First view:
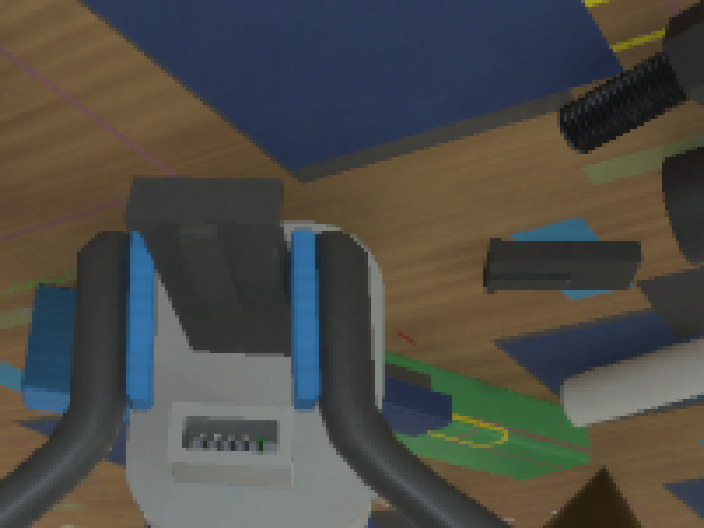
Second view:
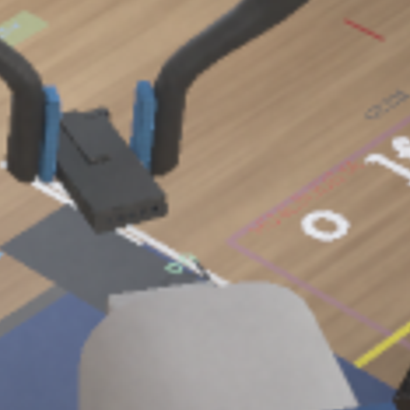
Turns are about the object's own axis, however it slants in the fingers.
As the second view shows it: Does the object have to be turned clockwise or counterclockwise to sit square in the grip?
clockwise
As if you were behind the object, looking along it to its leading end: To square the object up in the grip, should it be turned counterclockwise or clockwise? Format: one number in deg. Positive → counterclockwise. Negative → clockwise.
8.0
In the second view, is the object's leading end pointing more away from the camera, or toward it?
toward
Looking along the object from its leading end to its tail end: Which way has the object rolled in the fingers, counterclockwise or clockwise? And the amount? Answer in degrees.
counterclockwise, 8.0°
